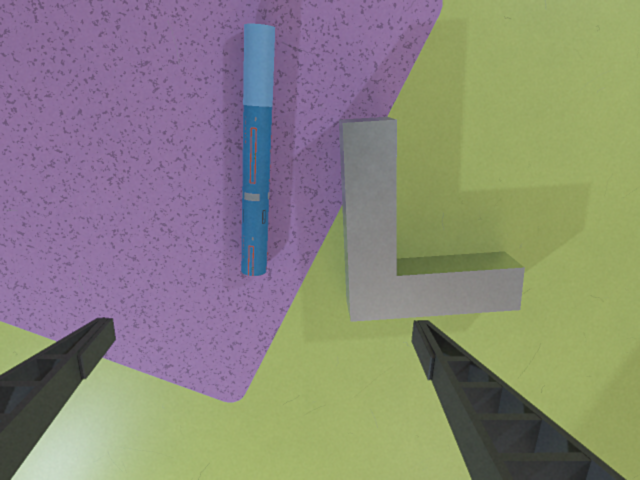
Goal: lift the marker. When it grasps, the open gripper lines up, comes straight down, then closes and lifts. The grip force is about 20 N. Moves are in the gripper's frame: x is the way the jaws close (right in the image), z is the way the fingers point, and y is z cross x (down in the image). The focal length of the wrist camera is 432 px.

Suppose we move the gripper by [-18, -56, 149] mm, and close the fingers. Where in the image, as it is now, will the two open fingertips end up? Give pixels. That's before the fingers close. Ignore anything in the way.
[180, 100] and [329, 104]

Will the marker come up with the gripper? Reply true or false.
true

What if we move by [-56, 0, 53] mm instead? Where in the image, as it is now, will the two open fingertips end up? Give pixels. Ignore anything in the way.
[25, 256] and [241, 259]

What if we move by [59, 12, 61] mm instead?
[318, 278] and [510, 281]

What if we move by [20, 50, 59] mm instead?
[230, 359] and [415, 359]

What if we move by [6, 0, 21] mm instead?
[160, 294] and [414, 297]

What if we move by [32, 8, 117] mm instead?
[266, 229] and [418, 231]

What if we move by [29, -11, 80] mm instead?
[253, 213] and [436, 216]

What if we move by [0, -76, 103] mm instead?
[189, 57] and [375, 63]

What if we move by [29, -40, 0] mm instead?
[212, 189] and [538, 195]
